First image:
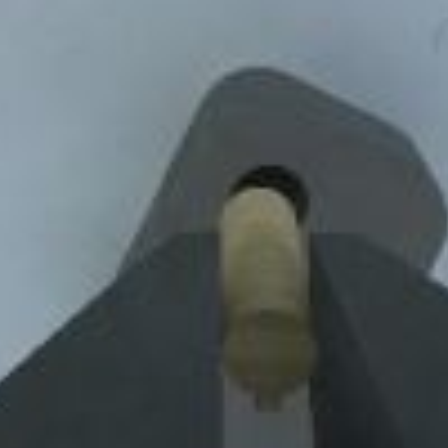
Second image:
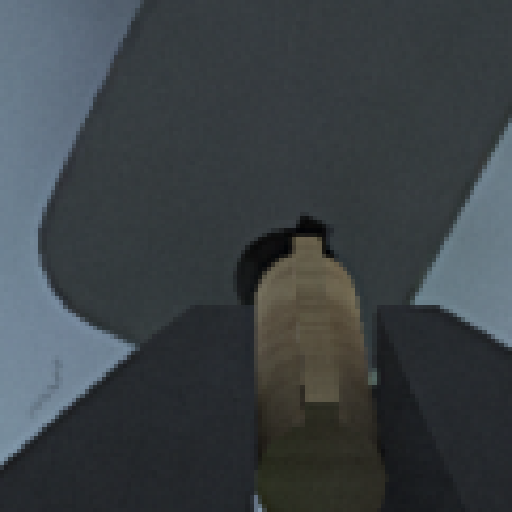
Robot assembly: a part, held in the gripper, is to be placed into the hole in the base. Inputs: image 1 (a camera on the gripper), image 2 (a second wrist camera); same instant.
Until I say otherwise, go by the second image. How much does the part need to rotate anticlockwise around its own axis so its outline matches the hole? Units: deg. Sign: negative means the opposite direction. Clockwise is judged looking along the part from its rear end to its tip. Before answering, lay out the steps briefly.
Across its tip, its midline runs from [256, 301] to [355, 301]
Matched to the hole, that would run from [261, 280] to [350, 321]
So it's rolled about 26° anticlockwise
So: -26
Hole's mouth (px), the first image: [269, 203]
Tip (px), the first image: [258, 222]
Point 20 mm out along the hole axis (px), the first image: [275, 255]
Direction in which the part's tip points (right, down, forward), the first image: [0.00, -0.33, 0.94]
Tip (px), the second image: [306, 301]
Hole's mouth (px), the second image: [288, 280]
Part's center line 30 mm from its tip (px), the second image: [316, 428]
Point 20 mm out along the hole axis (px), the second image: [291, 353]
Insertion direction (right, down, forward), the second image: [0.00, -0.33, 0.94]
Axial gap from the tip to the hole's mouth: 7.1 mm
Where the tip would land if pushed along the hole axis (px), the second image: [304, 277]
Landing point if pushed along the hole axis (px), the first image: [257, 205]
